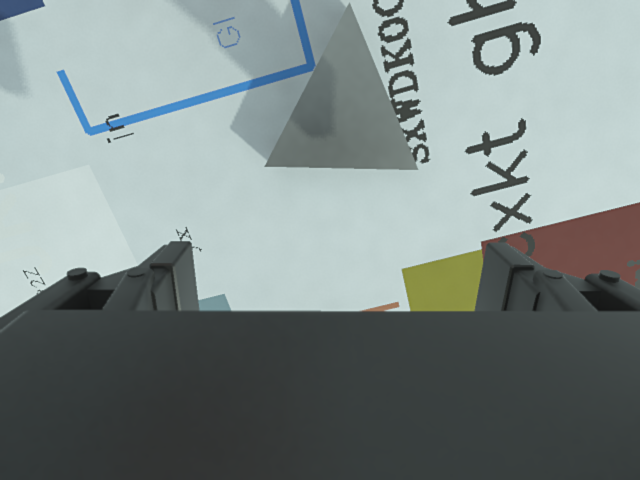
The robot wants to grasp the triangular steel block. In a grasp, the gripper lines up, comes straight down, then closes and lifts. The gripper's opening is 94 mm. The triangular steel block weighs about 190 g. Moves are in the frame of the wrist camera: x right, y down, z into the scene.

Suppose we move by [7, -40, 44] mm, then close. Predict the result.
It's held firmly, and lifts cleanly.
